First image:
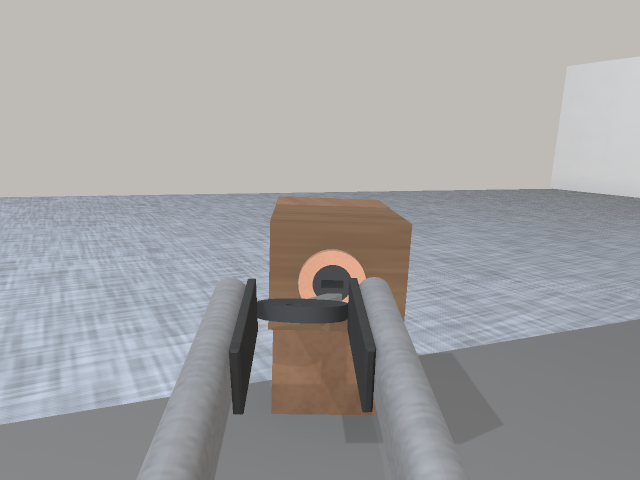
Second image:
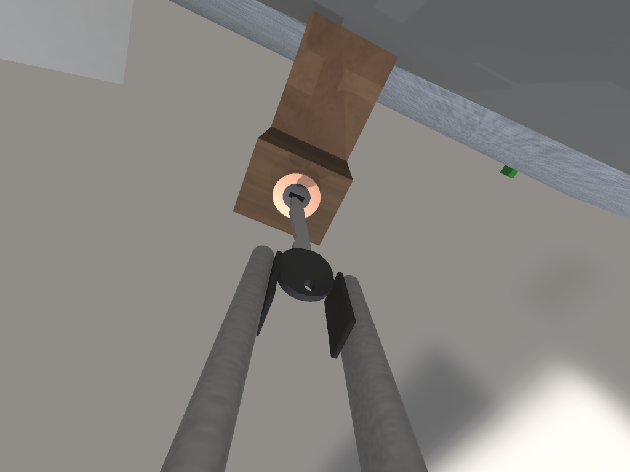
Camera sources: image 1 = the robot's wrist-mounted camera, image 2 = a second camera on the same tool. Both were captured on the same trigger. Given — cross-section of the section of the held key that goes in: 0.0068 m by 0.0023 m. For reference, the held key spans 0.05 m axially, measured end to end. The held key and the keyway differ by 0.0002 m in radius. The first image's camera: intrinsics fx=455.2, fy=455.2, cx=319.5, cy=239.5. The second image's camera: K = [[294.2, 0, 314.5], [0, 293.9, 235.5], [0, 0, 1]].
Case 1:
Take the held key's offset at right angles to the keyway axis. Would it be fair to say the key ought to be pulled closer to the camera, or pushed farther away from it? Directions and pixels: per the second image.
pushed
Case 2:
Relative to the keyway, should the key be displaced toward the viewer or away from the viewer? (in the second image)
Away from the viewer
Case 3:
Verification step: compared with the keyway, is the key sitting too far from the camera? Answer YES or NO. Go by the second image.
NO
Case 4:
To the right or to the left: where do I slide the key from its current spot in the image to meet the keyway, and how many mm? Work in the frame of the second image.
To the right, 1.2 mm
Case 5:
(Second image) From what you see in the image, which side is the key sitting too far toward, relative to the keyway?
The left
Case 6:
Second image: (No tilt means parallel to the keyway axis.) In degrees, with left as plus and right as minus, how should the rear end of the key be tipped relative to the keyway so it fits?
+14°
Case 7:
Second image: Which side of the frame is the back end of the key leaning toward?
Right
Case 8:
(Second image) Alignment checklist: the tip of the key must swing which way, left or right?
right
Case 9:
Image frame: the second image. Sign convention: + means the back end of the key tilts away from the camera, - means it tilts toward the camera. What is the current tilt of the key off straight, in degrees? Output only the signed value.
+17
